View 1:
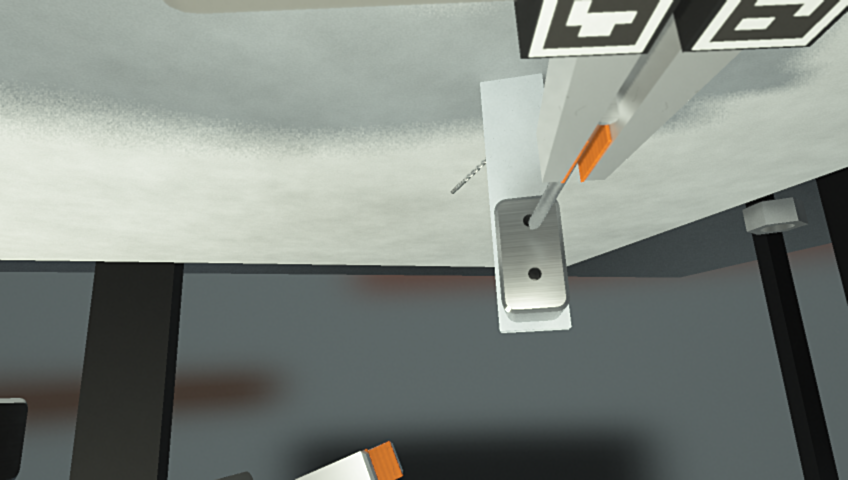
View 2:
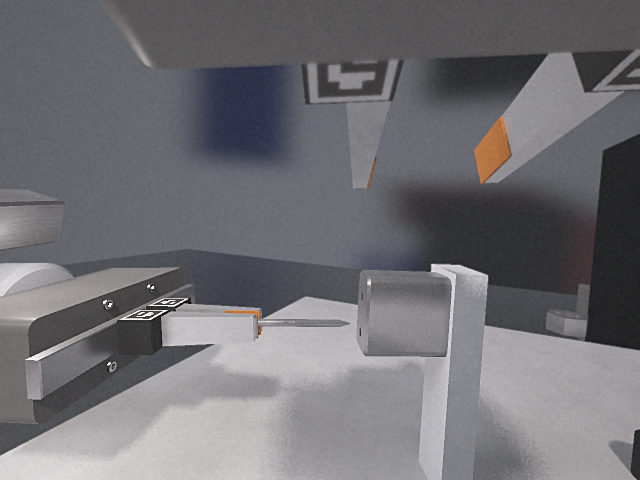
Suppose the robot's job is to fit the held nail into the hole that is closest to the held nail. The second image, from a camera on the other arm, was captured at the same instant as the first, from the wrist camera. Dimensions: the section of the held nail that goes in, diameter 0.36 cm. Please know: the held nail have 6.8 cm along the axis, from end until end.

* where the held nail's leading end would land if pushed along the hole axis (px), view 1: [530, 232]
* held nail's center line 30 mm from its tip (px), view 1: [553, 189]
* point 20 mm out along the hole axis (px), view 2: [319, 331]
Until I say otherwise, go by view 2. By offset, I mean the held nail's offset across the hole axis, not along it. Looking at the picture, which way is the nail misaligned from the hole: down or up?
Up
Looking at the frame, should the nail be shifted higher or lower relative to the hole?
Lower
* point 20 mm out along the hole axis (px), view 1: [530, 201]
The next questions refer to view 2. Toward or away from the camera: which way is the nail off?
Toward the camera
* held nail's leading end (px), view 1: [531, 228]
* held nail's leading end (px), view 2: [350, 323]
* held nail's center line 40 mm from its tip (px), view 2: [269, 322]
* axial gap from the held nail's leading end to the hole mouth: 5.1 mm
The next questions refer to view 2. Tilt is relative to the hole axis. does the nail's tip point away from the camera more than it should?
no
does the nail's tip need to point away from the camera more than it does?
yes
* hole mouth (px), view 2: [360, 332]
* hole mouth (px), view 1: [529, 220]
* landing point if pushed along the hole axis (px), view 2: [360, 323]
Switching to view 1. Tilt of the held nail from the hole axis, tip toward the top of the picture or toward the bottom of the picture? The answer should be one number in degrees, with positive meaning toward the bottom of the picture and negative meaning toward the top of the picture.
5
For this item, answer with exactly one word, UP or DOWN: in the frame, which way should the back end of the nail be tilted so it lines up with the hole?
DOWN
